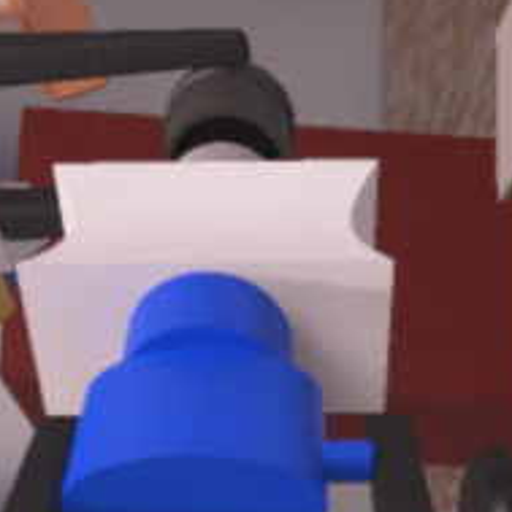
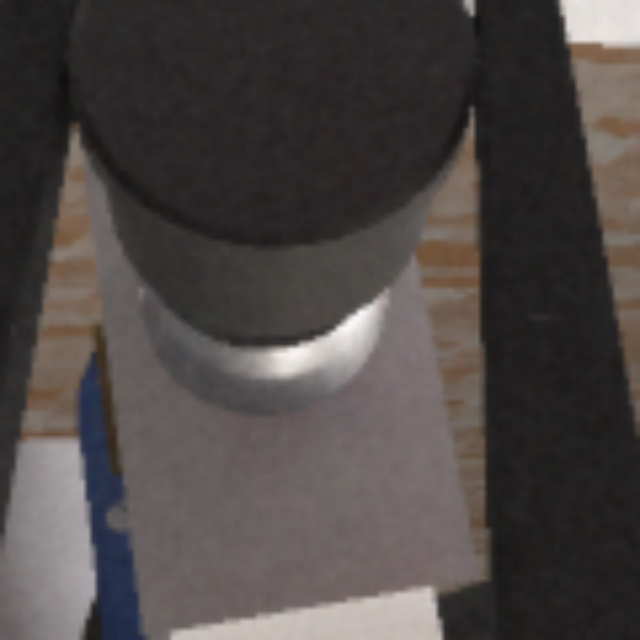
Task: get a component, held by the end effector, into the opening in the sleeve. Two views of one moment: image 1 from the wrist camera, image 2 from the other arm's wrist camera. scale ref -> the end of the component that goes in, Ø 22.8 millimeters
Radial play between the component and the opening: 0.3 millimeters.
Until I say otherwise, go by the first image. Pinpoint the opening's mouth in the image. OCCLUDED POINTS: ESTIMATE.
(225,169)

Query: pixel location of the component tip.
(223,194)

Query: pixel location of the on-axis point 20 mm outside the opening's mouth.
(221,216)

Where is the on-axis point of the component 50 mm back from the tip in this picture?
(210,335)

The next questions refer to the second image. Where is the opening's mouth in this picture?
(270,183)

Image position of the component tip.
(265,230)

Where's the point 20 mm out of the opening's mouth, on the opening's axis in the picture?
(267,269)

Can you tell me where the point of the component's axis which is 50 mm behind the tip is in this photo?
(260,401)

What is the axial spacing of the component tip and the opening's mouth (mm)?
10.2 mm

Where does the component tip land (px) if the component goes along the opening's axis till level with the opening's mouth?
(266,183)

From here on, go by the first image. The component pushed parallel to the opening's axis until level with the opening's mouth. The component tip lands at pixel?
(226,171)
